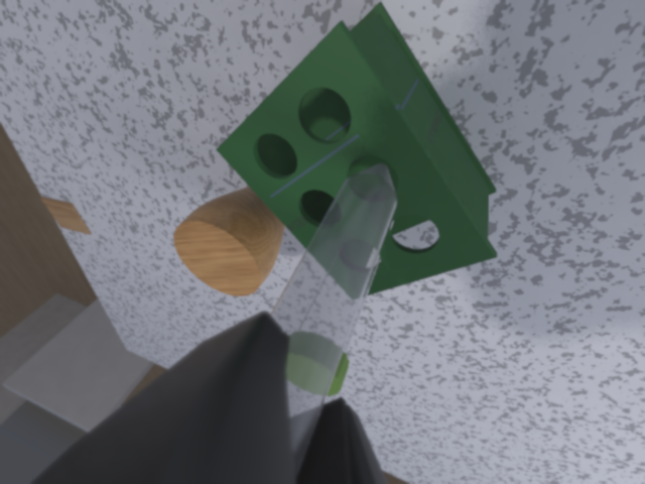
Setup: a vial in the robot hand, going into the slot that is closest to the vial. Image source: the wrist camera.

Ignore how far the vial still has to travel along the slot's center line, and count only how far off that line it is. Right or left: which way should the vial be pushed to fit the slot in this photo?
It should be pushed to the left.
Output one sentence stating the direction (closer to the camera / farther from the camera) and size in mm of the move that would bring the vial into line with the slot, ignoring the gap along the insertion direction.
Move it 6.5 mm farther from the camera.
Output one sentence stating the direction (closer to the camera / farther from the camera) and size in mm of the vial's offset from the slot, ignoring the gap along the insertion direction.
The vial is 6.5 mm closer to the camera.
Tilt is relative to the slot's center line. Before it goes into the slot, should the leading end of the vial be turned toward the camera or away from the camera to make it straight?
away
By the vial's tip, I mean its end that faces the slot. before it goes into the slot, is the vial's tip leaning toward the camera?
yes
